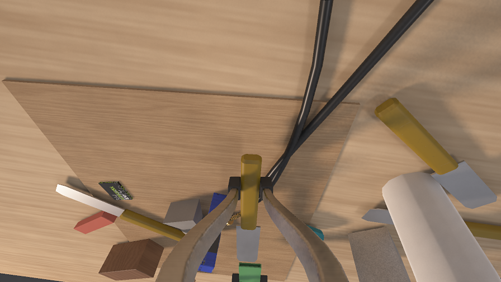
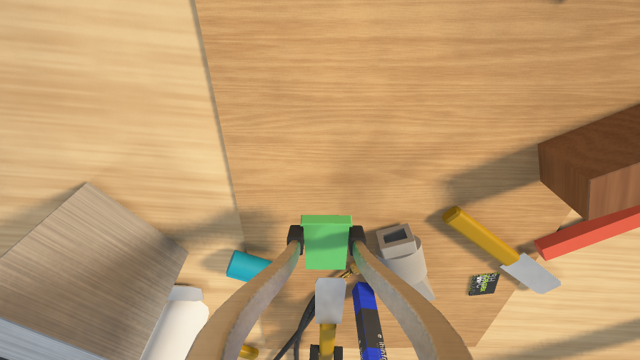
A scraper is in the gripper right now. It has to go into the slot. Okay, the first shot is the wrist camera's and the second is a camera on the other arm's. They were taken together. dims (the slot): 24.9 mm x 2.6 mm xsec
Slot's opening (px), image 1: [250, 265]
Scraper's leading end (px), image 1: [246, 261]
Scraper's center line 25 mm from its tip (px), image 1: [247, 250]
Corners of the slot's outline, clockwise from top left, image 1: [240, 263], [260, 264], [260, 266], [239, 265]
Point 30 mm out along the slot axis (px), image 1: [250, 253]
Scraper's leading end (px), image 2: [330, 277]
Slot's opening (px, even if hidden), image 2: [325, 266]
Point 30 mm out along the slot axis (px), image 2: [325, 289]
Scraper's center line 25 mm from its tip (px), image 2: [329, 295]
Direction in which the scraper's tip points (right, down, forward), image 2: [0.00, -0.76, -0.65]
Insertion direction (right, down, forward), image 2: [-0.01, -0.77, -0.64]
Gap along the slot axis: 12.1 mm
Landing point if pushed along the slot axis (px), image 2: [331, 268]
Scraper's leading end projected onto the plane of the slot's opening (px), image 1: [246, 265]

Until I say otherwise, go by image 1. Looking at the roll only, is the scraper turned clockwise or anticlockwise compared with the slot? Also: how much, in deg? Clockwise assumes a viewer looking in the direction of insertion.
0°

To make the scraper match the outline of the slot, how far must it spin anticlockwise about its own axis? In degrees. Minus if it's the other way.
0

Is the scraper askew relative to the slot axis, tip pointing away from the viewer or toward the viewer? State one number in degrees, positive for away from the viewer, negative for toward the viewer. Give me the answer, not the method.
0

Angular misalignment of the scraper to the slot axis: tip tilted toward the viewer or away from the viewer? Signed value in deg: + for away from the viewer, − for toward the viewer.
0

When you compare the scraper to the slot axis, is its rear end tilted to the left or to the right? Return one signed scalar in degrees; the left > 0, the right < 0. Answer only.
-1

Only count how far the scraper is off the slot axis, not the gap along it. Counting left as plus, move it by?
-4.0 mm

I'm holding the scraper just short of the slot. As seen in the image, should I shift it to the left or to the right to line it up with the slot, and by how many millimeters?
To the right, 4.0 mm
